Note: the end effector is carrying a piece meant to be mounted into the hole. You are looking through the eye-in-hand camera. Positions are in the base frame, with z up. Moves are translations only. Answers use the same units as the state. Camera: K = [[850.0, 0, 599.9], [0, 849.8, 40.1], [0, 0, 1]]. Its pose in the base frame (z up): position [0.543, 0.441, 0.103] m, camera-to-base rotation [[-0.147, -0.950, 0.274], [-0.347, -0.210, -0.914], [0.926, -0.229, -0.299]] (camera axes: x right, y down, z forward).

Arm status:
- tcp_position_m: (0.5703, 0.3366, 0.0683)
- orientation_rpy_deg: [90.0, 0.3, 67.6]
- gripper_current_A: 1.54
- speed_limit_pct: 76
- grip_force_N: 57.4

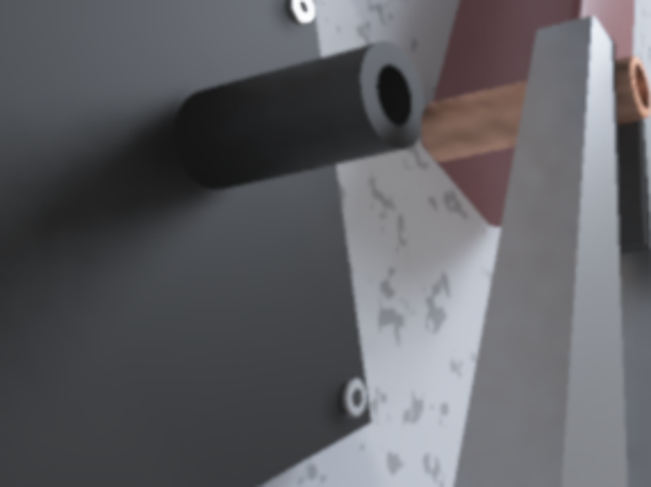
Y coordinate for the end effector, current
0.3366

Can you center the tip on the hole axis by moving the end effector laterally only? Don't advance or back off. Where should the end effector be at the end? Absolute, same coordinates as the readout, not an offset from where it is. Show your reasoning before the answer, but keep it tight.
Now at (0.5703, 0.3366, 0.0683)
Move by (0.0052, 0.0048, 0.0000)
x: 0.5703 + 0.0052 = 0.5755
y: 0.3366 + 0.0048 = 0.3414
z: 0.0683 + 0.0000 = 0.0683
So: (0.5755, 0.3414, 0.0683)
